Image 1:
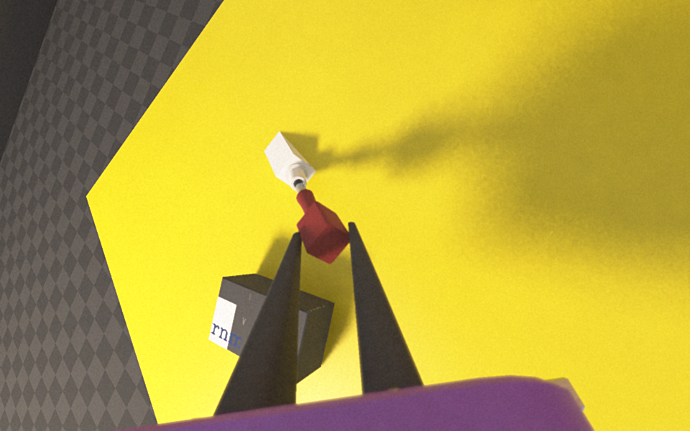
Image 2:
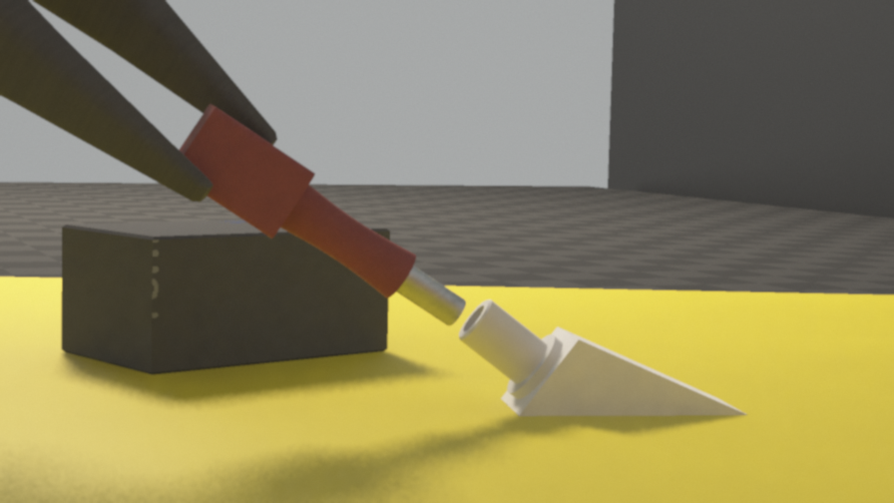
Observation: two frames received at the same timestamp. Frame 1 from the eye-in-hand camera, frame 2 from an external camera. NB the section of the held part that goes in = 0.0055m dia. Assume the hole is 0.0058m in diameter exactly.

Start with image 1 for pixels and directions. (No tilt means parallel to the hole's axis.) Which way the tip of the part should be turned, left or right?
It should be turned to the right.
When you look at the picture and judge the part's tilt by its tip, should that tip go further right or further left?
The tip should go further right.
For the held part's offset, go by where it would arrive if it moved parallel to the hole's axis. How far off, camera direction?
1 mm too far from the camera.
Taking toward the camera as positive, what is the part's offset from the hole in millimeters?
-1 mm
